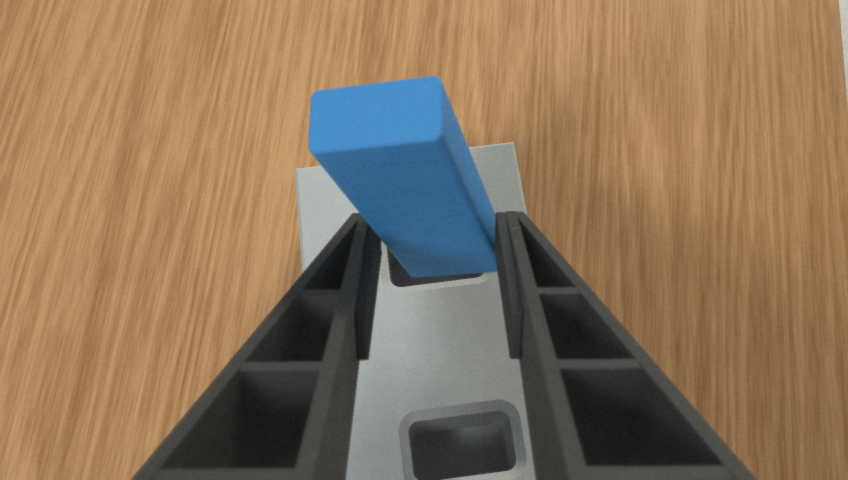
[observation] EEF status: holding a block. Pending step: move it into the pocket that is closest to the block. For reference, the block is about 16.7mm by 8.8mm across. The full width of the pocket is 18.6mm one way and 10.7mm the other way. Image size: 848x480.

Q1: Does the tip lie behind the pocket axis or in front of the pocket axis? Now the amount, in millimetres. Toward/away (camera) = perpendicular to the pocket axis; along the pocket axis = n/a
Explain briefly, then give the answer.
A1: Tip at (455, 251), pocket at (435, 253)
Gap along the axis ≈ 13.0 mm
Pushed straight in, it lands at (454, 274)
Its miss has a component of 20.5 px toward the viewer
Scale that way ≈ 4.93 px/mm
Offset = 20.5 / 4.93 = 4.2 mm
Answer: in front, 4.2 mm
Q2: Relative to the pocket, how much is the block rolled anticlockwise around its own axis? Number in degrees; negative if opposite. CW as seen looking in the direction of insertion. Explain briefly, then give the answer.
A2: Across its tip, its midline runs from (409, 255) to (501, 247)
Matched to the pocket, that would run from (409, 260) to (501, 242)
So it's rolled about 7° clockwise
Answer: -7
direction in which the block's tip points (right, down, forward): [0.22, 0.33, 0.92]
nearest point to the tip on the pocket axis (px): (434, 229)
